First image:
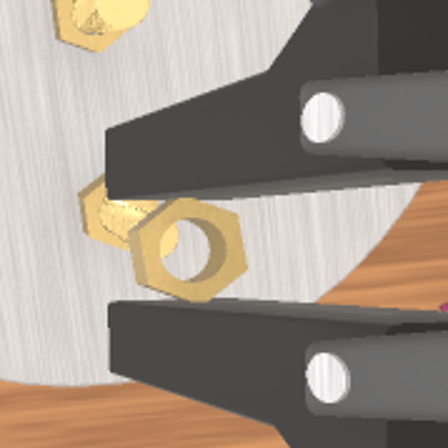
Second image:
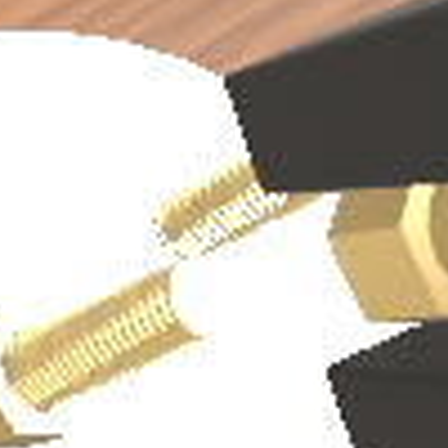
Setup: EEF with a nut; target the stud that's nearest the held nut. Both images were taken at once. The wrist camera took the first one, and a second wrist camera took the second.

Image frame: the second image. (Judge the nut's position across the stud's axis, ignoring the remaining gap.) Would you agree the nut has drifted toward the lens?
No
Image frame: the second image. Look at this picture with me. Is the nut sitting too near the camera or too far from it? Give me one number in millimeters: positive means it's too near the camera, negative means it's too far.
-1.5 mm
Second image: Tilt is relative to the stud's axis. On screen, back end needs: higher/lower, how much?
Higher, 12.0°
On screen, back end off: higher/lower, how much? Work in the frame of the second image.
Lower, 12.0°
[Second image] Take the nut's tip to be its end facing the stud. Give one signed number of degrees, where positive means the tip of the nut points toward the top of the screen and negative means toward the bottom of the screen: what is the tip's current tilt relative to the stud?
12.0
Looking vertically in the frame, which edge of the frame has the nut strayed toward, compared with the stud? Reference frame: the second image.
The bottom edge
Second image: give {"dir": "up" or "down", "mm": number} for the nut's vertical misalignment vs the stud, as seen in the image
{"dir": "down", "mm": 1.5}
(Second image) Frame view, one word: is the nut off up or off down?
down
